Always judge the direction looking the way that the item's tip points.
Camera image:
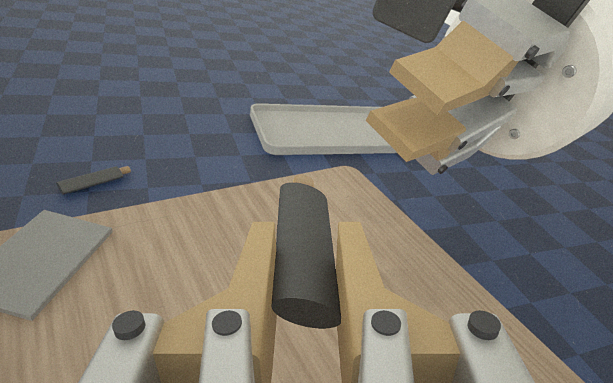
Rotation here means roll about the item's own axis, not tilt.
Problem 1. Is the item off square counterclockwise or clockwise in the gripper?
clockwise
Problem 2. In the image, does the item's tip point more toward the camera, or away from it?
away
